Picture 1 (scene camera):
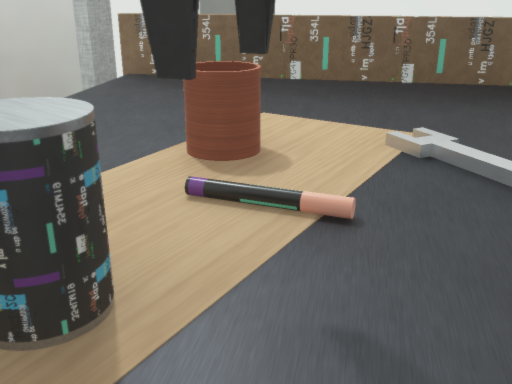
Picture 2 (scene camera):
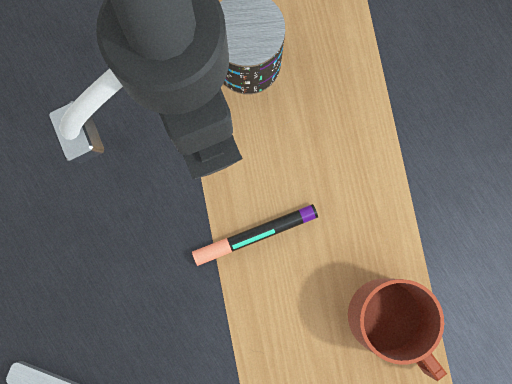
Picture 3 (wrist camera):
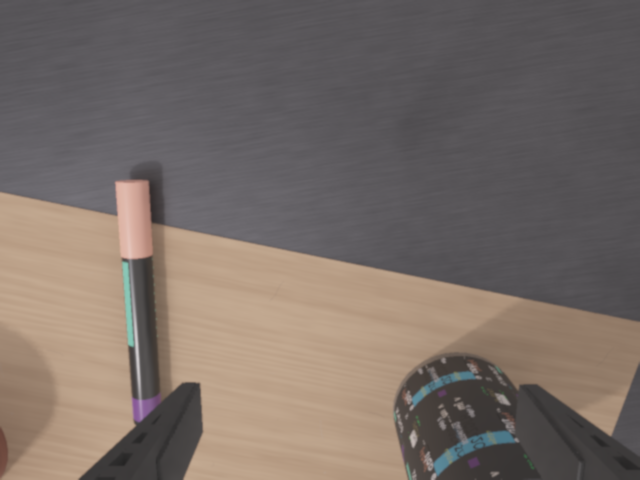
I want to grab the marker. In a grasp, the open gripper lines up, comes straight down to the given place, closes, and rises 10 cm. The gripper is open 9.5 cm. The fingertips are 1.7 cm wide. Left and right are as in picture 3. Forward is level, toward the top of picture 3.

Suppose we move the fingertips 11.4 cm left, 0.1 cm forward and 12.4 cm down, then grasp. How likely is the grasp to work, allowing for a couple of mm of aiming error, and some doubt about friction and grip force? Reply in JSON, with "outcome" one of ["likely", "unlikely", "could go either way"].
{"outcome": "likely"}

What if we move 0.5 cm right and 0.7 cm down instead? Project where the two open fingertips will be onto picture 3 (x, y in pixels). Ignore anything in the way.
[223, 395] and [523, 397]

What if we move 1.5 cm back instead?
[204, 451] and [511, 454]

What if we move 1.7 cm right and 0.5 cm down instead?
[259, 398] and [563, 399]
